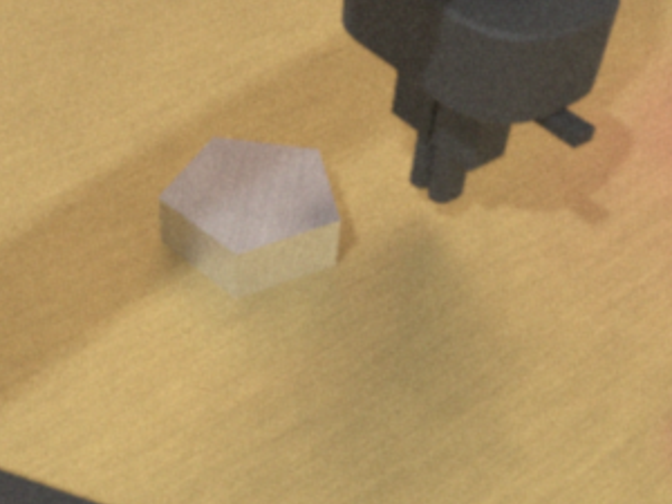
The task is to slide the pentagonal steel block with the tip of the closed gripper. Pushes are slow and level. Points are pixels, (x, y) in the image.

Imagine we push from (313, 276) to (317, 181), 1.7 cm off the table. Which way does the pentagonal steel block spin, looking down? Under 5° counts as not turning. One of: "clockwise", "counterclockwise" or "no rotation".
counterclockwise

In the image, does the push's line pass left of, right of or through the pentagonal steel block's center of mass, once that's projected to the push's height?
Right of it

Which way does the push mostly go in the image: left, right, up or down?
up
